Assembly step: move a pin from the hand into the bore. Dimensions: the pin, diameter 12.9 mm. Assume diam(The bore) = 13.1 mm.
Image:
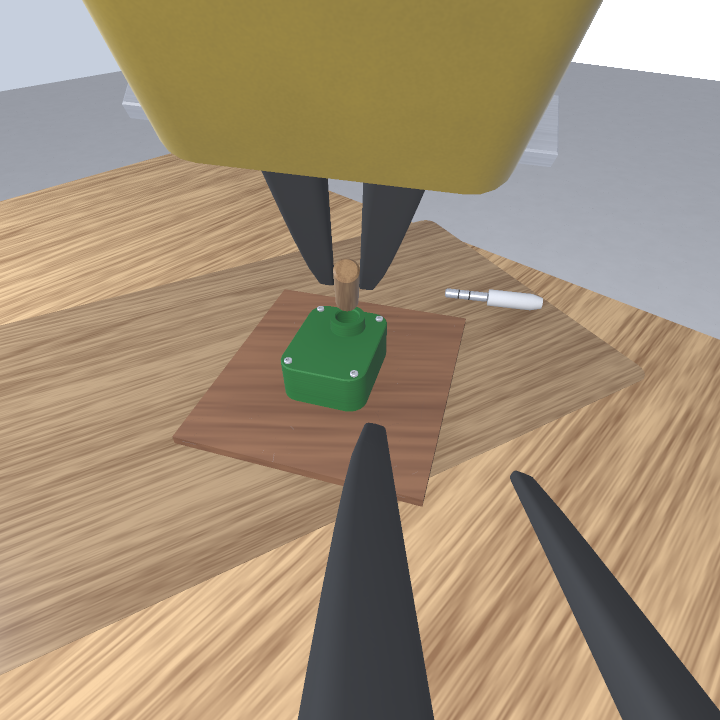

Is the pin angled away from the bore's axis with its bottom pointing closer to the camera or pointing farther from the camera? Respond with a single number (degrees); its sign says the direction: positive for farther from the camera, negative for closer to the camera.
35
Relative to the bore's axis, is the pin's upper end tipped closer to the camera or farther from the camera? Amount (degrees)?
closer, 35°
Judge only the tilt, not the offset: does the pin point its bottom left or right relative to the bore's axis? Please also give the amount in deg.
0°
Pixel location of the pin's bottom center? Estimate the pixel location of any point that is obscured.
(347, 301)
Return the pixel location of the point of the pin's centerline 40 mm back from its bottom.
(346, 270)
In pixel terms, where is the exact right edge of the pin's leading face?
(356, 300)
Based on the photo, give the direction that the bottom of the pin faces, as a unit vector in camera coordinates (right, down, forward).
[-0.02, 0.25, 0.97]
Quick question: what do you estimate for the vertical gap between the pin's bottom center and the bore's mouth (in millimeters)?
9 mm
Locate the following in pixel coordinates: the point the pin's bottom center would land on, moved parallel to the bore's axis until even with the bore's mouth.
(347, 314)
